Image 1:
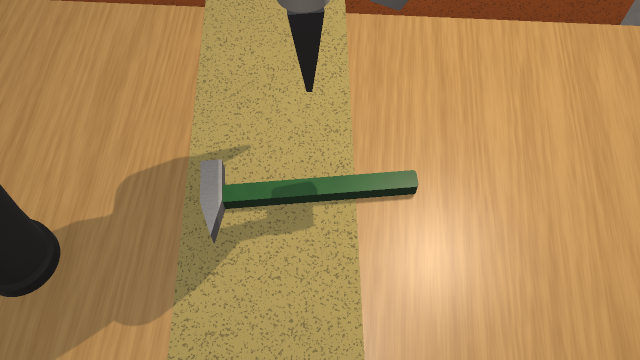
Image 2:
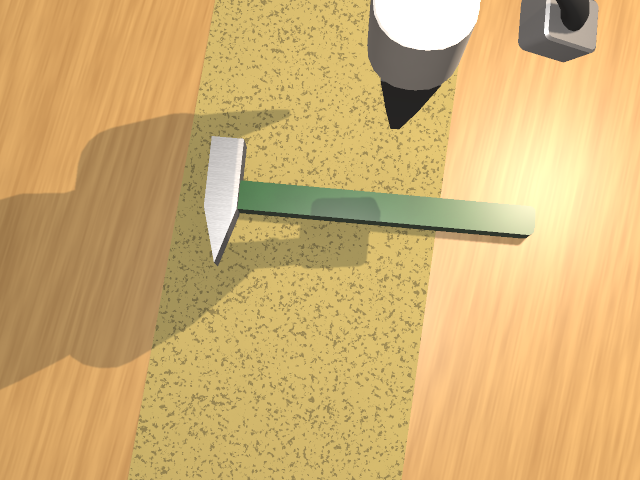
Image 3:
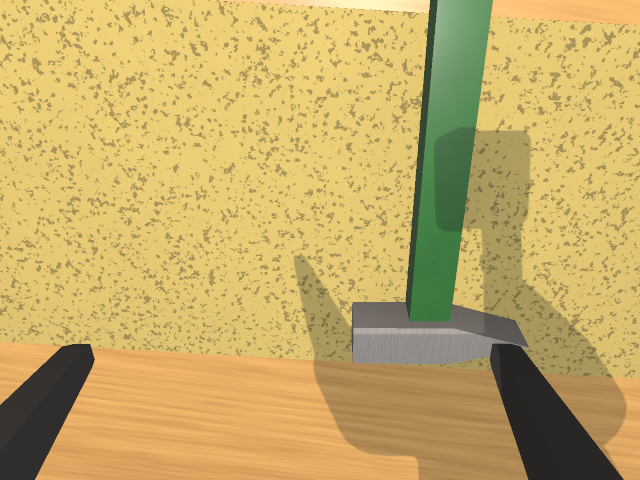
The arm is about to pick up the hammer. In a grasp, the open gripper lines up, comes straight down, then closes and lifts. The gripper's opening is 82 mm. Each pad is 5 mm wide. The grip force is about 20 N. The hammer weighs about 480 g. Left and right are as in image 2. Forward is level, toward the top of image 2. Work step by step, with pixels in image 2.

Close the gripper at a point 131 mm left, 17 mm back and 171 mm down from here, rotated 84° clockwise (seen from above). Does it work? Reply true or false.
Open fingertips: [172, 154] and [272, 152]
Their height above the table: 6 mm
Way in: clear.
The fingers overlap it by 19 mm from their tips.
Width at the pads: 26 mm
Once gripped, the pads press on it head-on.
Weight: about 480 g
Center of mass: [245, 192], 37 mm horizontally from the middle of where it's gripped
The pads can hold that.
Answer: true
